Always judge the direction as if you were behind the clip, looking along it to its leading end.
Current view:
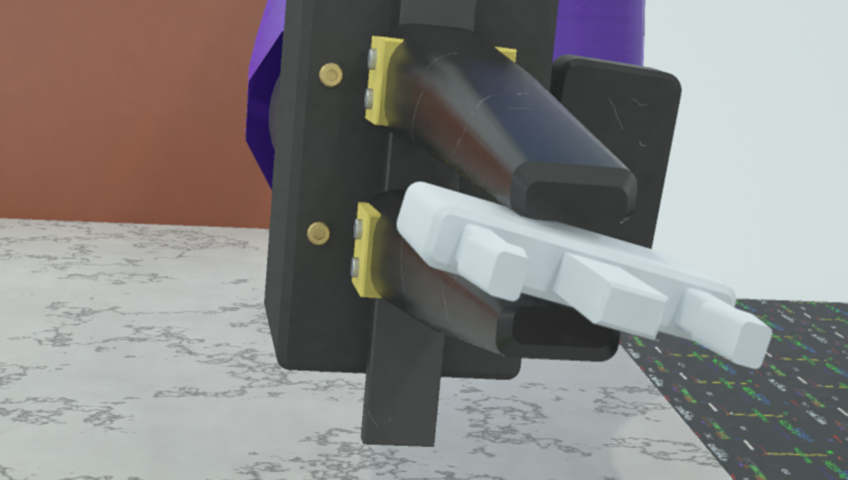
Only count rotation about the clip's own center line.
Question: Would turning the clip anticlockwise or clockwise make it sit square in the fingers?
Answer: clockwise

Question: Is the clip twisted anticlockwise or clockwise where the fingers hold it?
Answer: anticlockwise
